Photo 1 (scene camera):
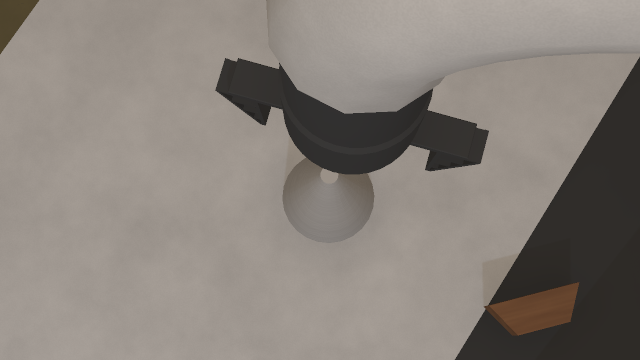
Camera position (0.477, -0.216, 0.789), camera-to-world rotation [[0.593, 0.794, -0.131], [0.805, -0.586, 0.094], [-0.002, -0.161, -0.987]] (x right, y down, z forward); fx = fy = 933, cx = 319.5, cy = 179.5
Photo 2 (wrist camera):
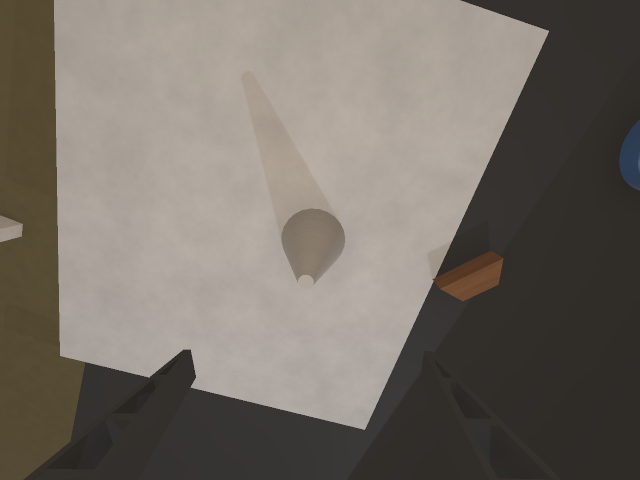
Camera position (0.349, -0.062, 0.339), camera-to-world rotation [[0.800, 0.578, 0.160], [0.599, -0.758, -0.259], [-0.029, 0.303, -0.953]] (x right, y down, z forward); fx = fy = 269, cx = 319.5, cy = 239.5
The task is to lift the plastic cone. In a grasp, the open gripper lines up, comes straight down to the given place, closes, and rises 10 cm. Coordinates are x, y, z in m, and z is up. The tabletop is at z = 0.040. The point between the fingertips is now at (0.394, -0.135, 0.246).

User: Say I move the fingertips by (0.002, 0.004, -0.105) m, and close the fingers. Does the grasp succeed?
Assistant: No.

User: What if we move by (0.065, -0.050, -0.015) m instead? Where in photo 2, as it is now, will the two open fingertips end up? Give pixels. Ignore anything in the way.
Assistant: (264, 457) and (437, 460)

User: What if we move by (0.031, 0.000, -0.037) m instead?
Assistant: (270, 344) and (441, 345)

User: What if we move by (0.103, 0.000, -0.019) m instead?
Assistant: (370, 432) and (550, 434)

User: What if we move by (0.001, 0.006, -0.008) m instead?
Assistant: (210, 343) and (427, 344)
